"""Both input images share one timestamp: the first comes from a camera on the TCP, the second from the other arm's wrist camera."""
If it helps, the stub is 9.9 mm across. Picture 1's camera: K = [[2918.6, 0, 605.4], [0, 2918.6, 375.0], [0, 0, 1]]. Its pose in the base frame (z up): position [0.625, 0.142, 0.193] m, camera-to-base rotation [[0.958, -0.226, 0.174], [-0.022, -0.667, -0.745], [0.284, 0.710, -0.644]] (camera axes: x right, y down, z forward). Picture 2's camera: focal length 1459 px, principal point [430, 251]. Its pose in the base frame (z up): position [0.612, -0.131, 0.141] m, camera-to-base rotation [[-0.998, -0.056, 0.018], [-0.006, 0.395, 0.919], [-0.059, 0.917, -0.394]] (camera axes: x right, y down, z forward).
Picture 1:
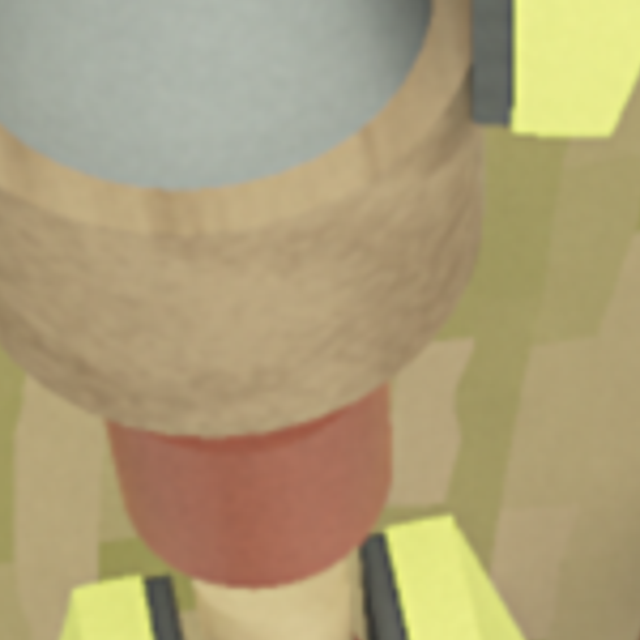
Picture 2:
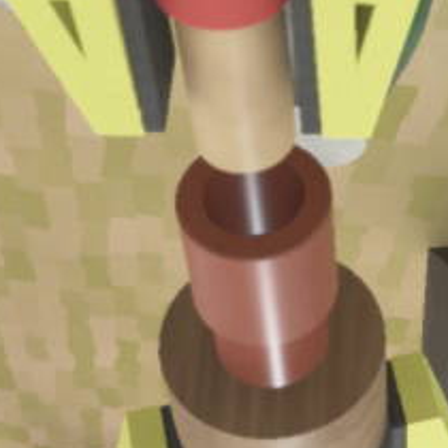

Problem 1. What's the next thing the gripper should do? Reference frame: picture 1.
It's lined up and straight, so push it straight on.
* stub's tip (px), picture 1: [267, 552]
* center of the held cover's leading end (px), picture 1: [256, 469]
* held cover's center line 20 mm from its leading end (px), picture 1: [233, 294]
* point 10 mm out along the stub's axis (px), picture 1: [256, 477]
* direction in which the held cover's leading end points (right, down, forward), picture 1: [-0.04, 0.51, 0.86]
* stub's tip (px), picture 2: [245, 133]
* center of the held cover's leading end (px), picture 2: [253, 195]
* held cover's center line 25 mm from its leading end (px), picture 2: [270, 323]
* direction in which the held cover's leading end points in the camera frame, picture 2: [0.02, -0.57, -0.82]
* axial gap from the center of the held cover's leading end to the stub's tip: 10 mm
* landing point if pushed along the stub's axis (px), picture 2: [244, 131]
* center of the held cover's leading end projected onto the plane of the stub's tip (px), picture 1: [267, 548]
